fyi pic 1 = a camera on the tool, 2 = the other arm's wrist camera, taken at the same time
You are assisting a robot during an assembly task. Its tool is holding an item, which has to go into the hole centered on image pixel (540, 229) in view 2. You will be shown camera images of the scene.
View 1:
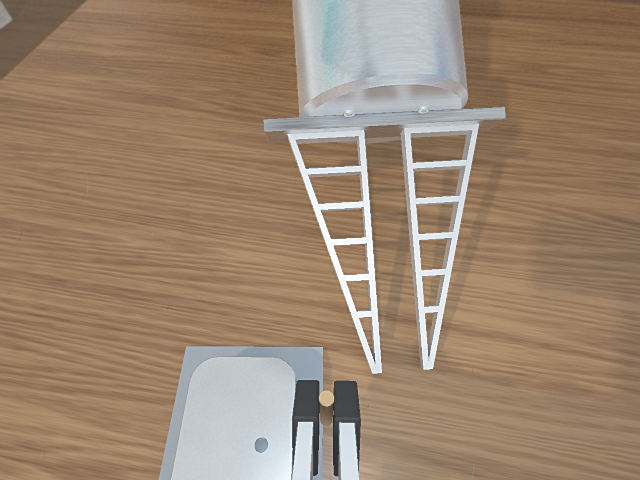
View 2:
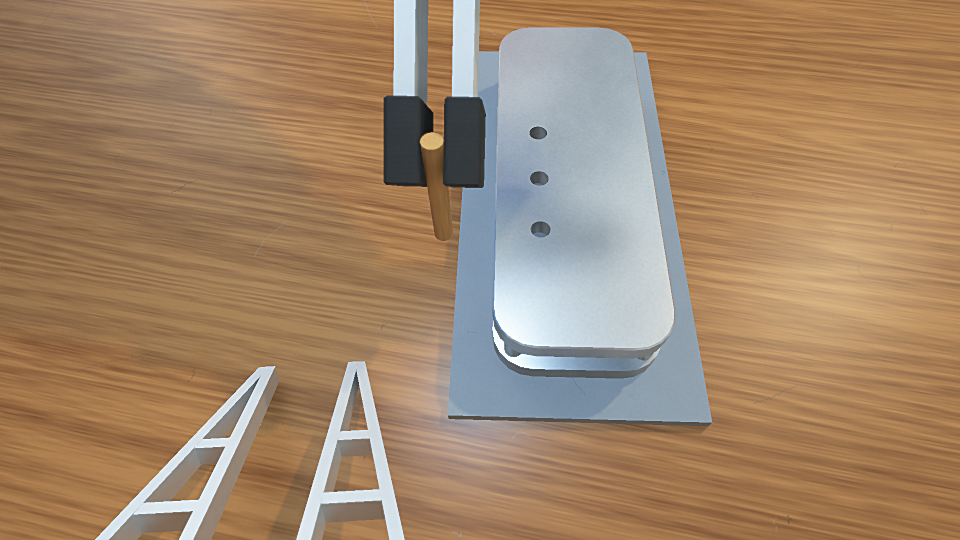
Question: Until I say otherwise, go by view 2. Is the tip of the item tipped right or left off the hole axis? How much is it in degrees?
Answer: 0 degrees
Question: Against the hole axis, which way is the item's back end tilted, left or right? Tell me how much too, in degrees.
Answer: 0 degrees
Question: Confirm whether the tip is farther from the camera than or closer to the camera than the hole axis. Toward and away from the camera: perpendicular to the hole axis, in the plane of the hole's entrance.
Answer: closer
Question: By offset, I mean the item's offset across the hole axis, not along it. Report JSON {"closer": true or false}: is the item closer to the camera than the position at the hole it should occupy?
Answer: {"closer": true}
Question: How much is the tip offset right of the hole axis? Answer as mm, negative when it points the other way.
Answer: -24.5
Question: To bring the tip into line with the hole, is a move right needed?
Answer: yes
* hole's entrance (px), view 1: (261, 445)
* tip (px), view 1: (326, 419)
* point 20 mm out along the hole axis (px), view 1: (253, 436)
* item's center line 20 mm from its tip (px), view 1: (326, 407)
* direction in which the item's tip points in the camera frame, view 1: [0.01, 0.57, 0.82]
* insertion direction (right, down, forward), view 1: [0.01, 0.57, 0.82]
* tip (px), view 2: (443, 233)
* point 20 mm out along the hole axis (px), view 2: (546, 179)
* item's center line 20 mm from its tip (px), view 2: (436, 180)
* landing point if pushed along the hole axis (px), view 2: (446, 251)
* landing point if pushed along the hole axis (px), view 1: (326, 423)
